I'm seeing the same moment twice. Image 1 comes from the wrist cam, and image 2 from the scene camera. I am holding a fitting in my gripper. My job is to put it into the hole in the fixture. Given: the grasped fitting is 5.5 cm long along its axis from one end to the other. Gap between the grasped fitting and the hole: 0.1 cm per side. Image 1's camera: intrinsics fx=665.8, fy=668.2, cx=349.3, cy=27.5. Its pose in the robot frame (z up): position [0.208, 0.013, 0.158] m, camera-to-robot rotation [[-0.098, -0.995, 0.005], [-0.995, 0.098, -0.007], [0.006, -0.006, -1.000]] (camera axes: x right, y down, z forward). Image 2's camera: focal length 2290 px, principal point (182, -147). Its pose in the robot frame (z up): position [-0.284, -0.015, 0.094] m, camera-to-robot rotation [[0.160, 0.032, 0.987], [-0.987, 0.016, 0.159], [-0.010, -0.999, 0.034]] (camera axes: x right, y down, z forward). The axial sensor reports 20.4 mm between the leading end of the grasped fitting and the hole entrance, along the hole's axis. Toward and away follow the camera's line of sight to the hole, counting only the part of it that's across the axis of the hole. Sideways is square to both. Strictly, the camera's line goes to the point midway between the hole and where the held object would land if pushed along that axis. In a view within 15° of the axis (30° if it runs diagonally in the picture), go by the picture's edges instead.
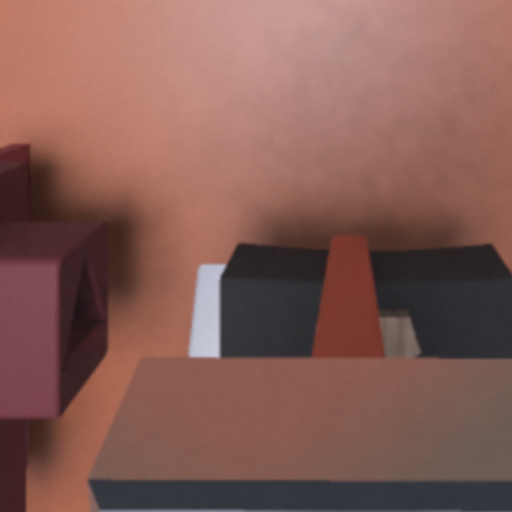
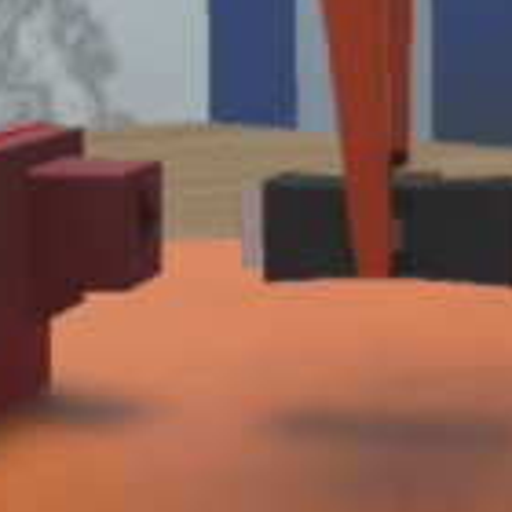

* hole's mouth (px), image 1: (86, 311)
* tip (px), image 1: (198, 313)
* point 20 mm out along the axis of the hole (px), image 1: (196, 311)
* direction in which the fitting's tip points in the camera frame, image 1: [-1.00, 0.00, 0.00]
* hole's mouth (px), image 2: (144, 224)
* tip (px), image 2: (245, 225)
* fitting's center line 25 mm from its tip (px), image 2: (371, 227)
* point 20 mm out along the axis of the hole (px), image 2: (243, 226)
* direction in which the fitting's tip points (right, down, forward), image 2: [-0.97, 0.03, 0.26]
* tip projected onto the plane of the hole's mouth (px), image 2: (144, 223)
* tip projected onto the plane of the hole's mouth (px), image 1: (85, 313)

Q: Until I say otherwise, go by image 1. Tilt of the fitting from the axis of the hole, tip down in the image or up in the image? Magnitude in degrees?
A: 0.2° up
